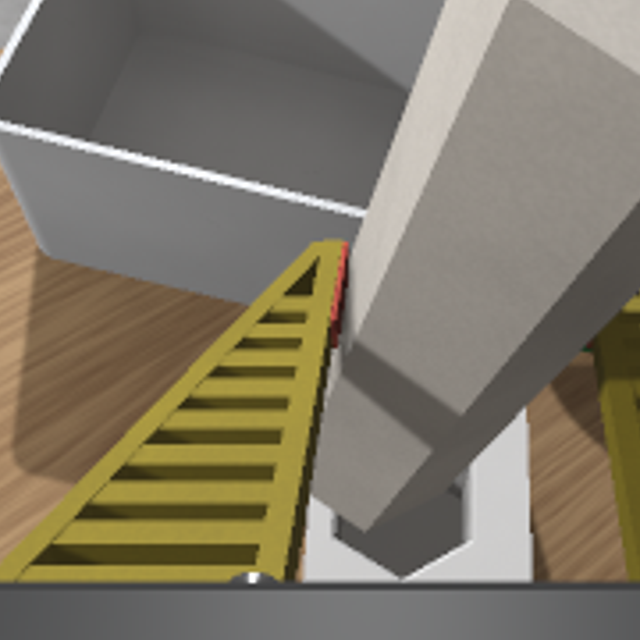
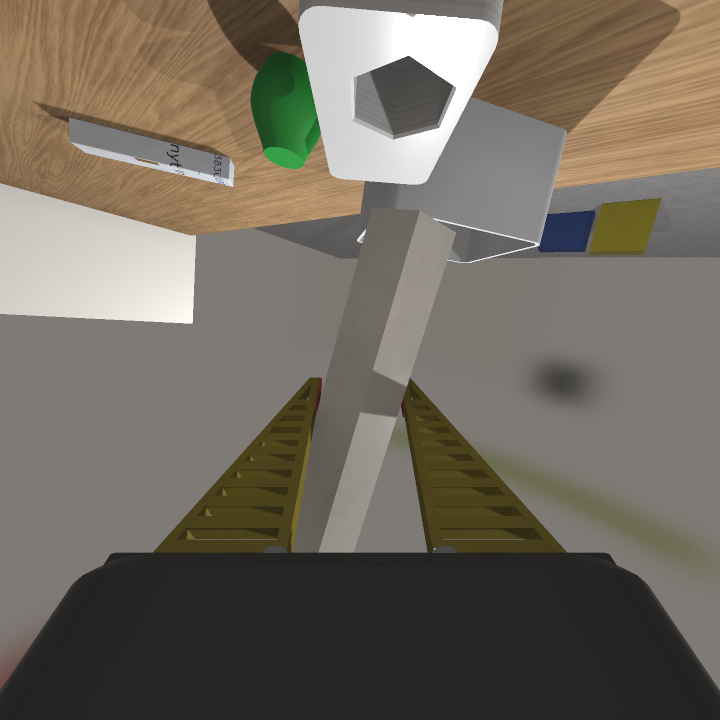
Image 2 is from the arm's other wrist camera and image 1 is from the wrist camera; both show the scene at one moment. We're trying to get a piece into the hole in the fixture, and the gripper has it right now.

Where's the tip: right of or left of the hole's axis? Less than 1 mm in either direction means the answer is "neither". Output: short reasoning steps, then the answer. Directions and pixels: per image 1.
Tip at (369, 445), hole at (404, 499)
Gap along the axis ≈ 40.0 mm
Pushed straight in, it lands at (371, 498)
Its miss has a component of 33.1 px left
Scale that way ≈ 4.16 px/mm
Offset = 33.1 / 4.16 = 8.0 mm
Answer: left
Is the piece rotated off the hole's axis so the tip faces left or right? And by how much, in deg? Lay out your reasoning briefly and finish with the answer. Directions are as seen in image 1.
Tip at (369, 445)
50 mm back along its center line: (428, 351)
If it were straight, that would be at (365, 344)
The difference has a component of 62.9 px right
At about 6.23 px/mm, that's 62.9 / 6.23 = 10.1 mm
Its tail end leans asin(10.1 / 50) = 12° that way, so its tip points left
Answer: left, 12°
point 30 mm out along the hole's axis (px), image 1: (407, 461)
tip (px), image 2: (409, 227)
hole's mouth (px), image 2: (399, 105)
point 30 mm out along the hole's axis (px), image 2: (391, 197)
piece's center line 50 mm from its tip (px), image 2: (373, 352)
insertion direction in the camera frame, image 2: [0.07, -0.98, -0.17]
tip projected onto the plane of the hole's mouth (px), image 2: (421, 107)
